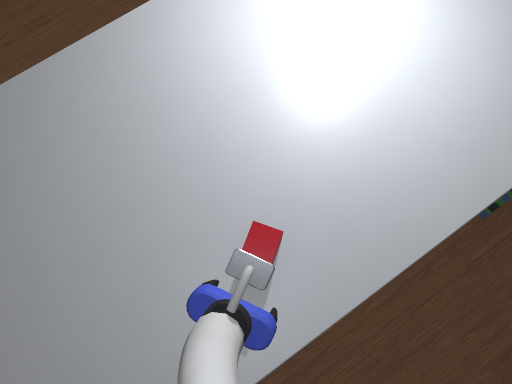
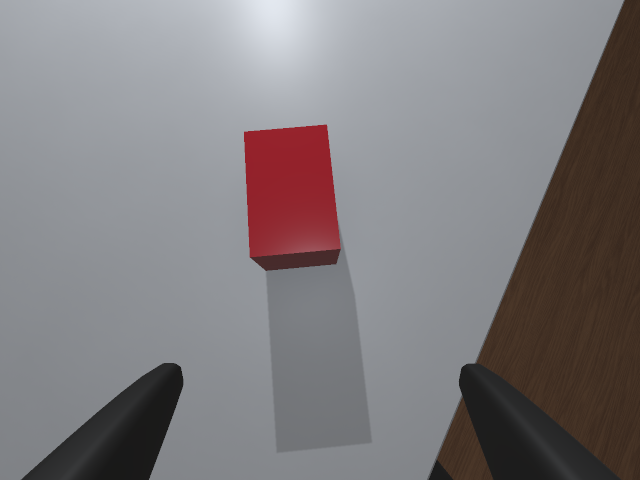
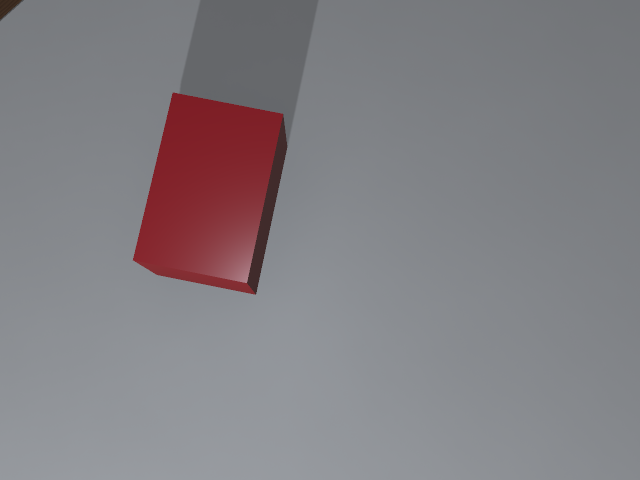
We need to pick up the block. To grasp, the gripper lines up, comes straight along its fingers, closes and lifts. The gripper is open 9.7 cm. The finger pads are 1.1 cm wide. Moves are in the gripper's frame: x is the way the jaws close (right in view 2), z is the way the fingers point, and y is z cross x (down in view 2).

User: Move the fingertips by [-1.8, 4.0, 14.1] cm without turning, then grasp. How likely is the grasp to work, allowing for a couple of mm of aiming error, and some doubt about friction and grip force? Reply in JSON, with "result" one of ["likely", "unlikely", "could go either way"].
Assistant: {"result": "unlikely"}

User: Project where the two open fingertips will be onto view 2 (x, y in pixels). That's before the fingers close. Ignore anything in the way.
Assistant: [236, 279] and [359, 279]

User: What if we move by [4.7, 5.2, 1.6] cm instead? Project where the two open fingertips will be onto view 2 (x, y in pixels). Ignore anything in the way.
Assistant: [316, 437] and [531, 437]

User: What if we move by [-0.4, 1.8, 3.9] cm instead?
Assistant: [212, 341] and [414, 341]
